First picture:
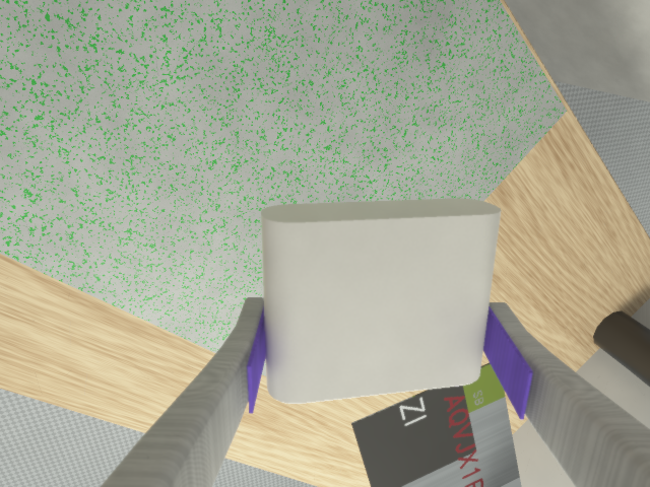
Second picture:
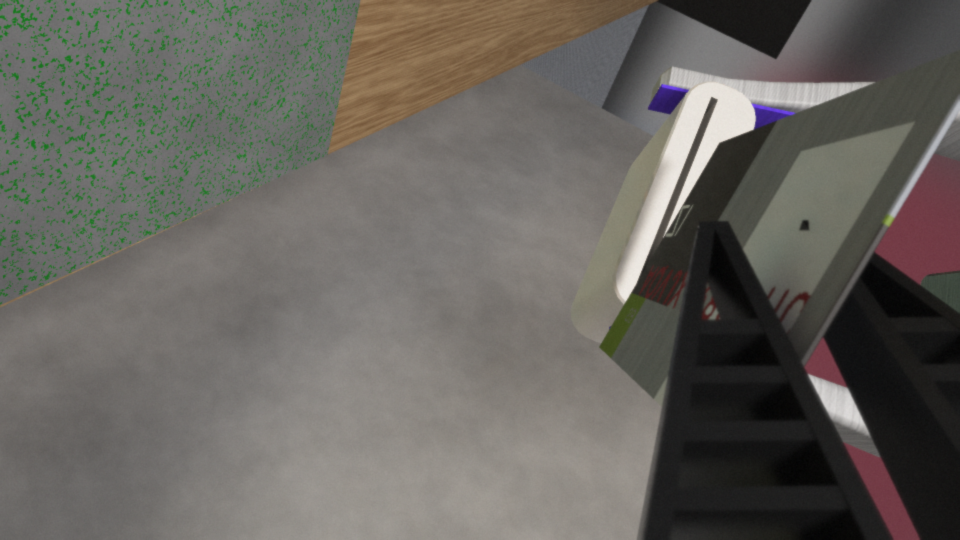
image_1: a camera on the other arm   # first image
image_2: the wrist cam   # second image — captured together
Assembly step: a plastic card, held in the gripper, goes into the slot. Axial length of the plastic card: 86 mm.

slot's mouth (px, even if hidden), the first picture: [371, 371]
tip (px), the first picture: [426, 390]
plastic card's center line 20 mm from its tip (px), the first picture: [438, 438]
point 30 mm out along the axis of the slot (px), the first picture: [368, 450]
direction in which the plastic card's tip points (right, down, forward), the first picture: [-0.26, -0.91, -0.31]
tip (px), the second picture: [660, 246]
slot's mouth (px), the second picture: [678, 189]
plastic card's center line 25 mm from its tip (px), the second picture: [693, 248]
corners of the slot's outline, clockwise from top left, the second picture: [710, 98], [717, 101], [643, 288], [635, 284]
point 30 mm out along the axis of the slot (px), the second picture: [727, 142]
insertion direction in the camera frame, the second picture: [-0.07, 0.22, 0.97]
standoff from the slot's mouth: 10 mm
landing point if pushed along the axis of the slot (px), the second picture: [647, 256]
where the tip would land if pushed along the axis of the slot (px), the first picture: [429, 364]
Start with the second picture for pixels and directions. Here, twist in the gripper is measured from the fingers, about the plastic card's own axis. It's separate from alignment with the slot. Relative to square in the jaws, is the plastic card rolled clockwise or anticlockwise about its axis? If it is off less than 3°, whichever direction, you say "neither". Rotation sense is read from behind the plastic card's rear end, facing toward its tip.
clockwise
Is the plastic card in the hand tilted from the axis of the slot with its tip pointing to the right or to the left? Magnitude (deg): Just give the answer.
3.8° right
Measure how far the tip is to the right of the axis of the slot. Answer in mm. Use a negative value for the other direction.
-9
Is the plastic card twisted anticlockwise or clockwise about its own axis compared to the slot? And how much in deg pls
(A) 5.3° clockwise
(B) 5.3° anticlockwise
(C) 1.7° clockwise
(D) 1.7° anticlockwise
A
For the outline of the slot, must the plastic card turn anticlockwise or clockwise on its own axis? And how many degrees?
5.3° anticlockwise
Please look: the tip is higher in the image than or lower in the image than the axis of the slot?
lower
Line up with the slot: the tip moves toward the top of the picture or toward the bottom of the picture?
up
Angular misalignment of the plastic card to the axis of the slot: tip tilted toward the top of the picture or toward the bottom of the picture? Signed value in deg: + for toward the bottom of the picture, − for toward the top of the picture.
-15.3
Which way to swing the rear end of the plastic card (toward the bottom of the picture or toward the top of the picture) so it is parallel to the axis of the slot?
up
